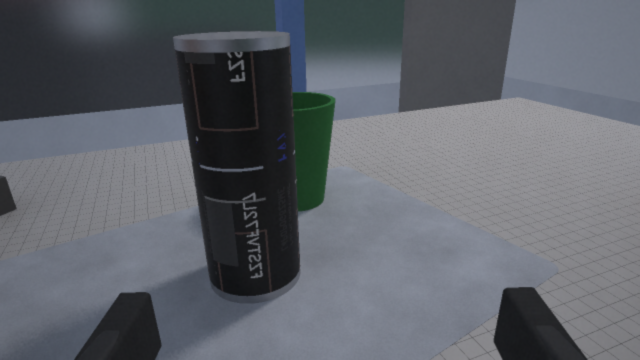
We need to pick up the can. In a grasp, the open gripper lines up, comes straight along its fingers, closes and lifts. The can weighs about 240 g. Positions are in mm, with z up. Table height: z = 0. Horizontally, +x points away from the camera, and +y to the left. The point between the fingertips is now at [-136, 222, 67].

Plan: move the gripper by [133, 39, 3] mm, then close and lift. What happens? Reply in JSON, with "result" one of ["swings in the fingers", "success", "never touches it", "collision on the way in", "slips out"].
{"result": "success"}

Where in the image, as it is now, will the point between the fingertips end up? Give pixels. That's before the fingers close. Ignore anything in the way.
[254, 151]

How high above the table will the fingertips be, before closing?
70 mm
